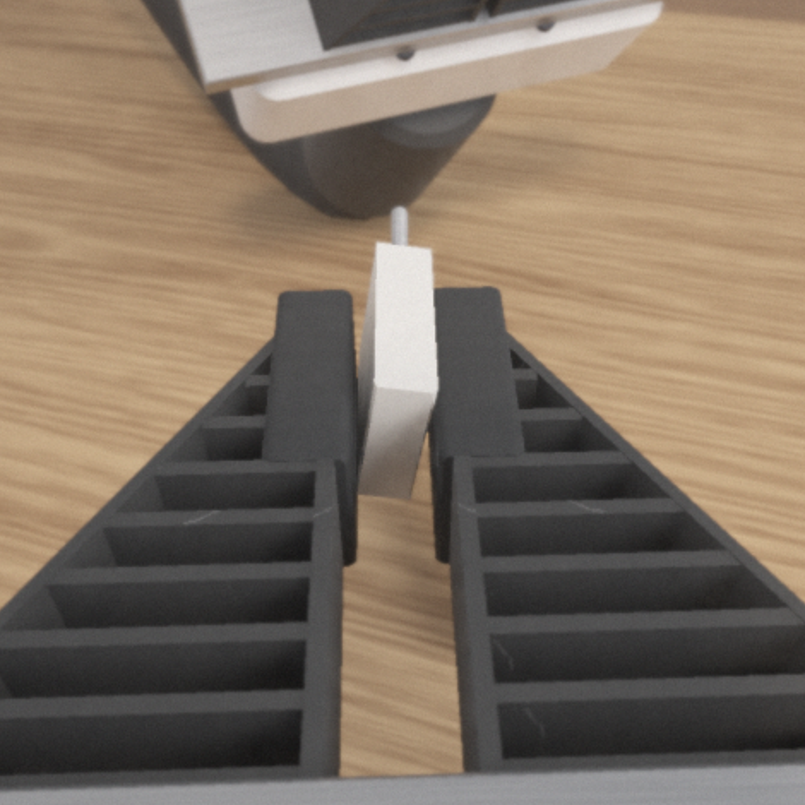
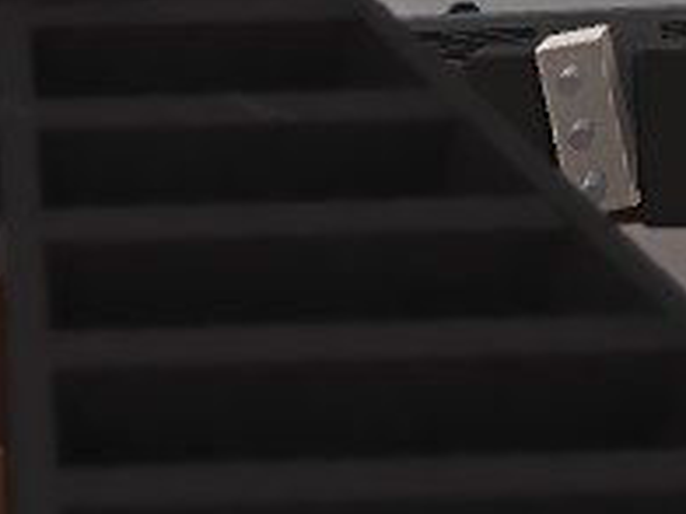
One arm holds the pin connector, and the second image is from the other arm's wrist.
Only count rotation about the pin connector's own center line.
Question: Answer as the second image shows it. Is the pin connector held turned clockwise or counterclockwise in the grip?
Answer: Counterclockwise
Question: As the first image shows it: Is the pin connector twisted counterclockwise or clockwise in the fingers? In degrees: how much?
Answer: Clockwise, 9.6°
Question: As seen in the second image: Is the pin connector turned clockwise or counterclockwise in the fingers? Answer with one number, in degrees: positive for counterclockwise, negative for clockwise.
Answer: +9.6
